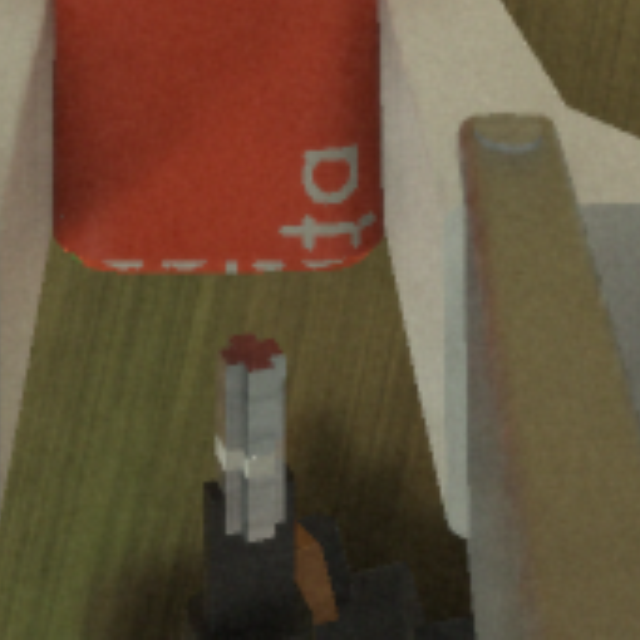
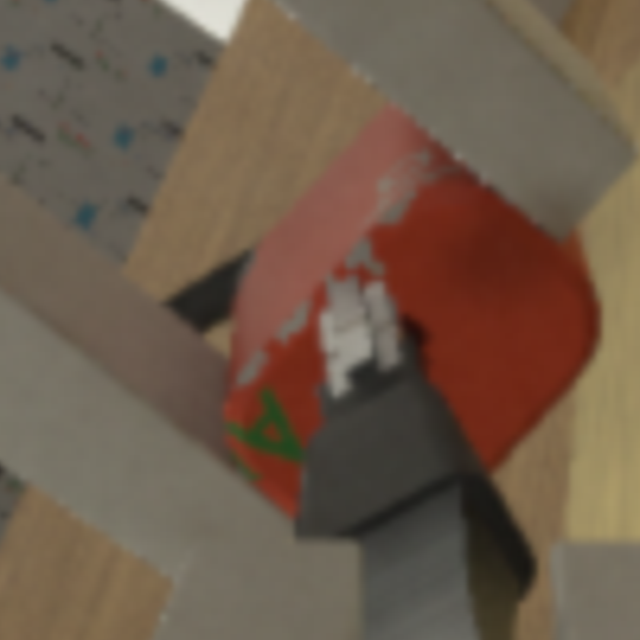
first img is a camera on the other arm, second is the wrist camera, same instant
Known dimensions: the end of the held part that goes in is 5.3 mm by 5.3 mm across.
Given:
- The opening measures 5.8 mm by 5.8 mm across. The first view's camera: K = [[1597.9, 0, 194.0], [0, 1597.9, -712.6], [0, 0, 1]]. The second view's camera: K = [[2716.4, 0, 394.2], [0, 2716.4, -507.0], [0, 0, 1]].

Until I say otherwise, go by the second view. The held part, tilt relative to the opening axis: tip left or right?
Left

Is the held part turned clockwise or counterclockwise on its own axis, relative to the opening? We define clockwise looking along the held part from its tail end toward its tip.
Clockwise

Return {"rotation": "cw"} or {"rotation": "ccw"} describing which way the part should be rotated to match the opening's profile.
{"rotation": "ccw"}

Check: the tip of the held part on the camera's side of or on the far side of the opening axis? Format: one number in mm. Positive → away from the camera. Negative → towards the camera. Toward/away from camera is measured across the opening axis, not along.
-5.8

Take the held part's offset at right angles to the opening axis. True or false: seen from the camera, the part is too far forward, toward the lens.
True

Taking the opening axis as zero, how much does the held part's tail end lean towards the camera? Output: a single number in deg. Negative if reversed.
-5.2
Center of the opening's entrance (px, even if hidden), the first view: [224, 240]
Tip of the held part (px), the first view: [250, 351]
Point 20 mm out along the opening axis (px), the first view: [226, 488]
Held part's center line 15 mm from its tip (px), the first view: [249, 534]
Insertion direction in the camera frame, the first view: [-0.01, -0.99, 0.15]
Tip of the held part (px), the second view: [357, 309]
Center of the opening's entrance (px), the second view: [395, 352]
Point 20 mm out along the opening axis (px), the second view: [404, 456]
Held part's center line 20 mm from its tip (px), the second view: [383, 437]
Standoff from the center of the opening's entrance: 6.3 mm
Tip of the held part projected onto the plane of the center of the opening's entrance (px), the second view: [356, 280]
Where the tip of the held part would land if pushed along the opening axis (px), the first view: [250, 271]

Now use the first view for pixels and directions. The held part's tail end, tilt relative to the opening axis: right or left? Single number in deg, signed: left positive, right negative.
1.0
